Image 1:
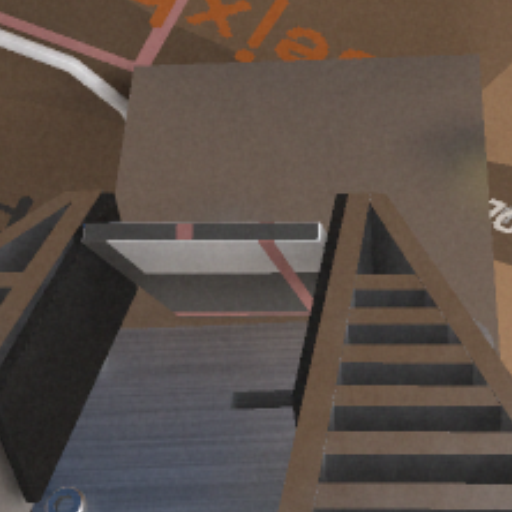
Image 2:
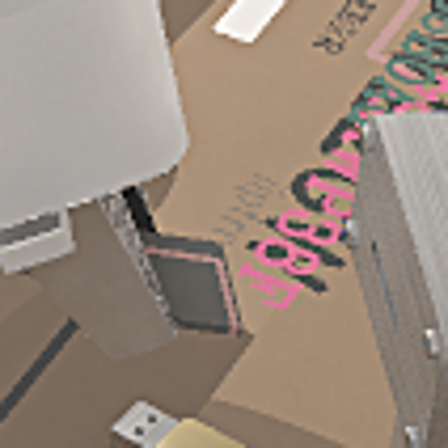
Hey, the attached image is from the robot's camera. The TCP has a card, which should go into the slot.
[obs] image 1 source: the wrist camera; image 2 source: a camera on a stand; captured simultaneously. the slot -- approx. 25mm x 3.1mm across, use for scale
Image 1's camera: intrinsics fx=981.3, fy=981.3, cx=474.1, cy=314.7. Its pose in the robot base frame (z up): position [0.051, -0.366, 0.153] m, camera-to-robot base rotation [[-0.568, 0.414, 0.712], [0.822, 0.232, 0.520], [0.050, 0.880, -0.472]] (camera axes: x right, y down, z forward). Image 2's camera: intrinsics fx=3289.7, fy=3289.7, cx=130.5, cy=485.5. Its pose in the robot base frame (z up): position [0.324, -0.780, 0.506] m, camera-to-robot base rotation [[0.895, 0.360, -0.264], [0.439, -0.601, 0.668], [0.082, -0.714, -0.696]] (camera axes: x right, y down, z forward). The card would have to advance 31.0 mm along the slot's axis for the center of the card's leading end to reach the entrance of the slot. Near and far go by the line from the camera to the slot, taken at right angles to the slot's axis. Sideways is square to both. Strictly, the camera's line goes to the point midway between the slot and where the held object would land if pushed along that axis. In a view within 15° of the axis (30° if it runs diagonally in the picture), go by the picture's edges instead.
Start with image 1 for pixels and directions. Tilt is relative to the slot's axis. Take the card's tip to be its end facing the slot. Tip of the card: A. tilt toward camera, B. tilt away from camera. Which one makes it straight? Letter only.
A
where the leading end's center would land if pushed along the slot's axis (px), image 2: (385, 284)
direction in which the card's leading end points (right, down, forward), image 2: [0.93, 0.12, 0.35]
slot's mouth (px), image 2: (384, 284)
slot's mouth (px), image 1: (308, 397)
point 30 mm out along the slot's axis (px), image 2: (234, 289)
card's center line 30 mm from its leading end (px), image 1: (206, 238)
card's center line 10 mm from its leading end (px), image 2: (183, 282)
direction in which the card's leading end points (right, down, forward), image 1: [0.02, 0.24, 0.97]
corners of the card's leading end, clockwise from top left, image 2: (222, 242), (243, 328), (239, 336), (218, 250)
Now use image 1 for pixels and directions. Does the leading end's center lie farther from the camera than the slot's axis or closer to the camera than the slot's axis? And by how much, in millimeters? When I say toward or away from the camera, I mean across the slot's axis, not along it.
closer, 0.4 mm
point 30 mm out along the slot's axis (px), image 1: (276, 307)
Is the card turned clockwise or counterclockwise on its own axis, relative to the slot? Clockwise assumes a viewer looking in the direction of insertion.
clockwise
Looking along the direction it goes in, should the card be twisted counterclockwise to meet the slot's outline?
Yes.
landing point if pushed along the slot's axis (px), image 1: (304, 401)
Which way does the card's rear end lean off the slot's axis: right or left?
left
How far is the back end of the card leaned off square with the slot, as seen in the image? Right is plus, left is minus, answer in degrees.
-7°
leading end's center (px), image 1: (270, 309)
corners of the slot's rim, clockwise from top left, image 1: (231, 392), (386, 385), (386, 402), (229, 409)
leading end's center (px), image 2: (230, 289)
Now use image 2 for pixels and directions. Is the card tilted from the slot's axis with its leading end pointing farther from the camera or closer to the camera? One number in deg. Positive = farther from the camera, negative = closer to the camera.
11
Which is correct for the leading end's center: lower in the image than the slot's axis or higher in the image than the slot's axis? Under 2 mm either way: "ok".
ok
